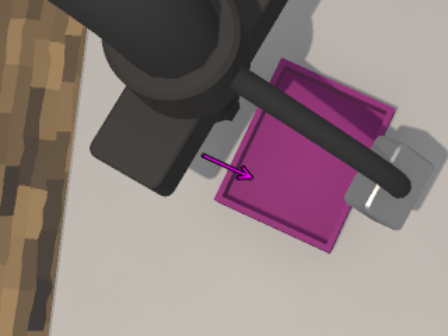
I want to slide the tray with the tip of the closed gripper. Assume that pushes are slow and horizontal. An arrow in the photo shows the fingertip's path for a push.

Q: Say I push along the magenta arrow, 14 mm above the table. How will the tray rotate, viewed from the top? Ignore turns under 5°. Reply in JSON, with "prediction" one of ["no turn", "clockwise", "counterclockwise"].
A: {"prediction": "counterclockwise"}
